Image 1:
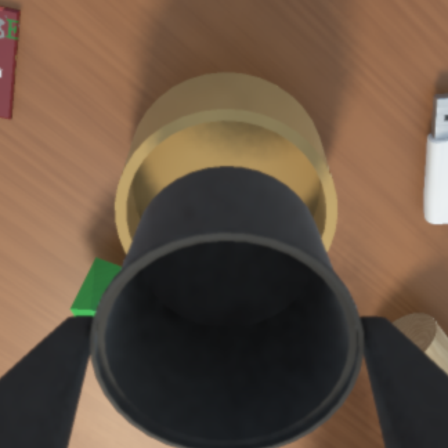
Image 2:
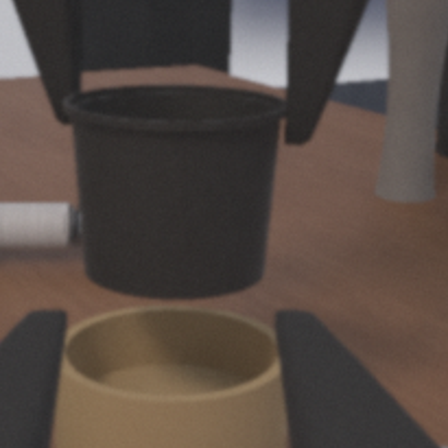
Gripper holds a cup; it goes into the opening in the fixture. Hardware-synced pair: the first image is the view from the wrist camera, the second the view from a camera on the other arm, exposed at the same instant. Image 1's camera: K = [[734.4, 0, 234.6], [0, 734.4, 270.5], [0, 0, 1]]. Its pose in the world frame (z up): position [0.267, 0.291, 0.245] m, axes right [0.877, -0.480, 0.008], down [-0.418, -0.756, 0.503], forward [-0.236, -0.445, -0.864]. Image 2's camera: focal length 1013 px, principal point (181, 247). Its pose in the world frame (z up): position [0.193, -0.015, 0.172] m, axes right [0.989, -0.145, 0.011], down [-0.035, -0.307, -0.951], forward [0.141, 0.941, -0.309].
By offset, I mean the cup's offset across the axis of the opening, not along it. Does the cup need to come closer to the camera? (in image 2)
Yes.
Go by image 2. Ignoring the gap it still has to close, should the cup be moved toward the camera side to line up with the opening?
Yes
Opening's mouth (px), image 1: (226, 217)
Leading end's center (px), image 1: (227, 252)
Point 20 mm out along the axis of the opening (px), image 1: (226, 253)
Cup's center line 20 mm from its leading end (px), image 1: (227, 296)
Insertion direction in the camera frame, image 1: [-0.01, -0.50, 0.86]
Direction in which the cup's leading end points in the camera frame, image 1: [-0.01, -0.50, 0.87]
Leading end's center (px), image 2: (174, 268)
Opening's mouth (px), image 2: (171, 348)
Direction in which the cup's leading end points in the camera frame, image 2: [-0.01, 0.95, 0.30]
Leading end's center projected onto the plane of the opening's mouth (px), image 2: (173, 347)
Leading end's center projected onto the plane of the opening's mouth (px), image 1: (227, 214)
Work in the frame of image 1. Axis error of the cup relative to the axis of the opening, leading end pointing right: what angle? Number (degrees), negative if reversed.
0
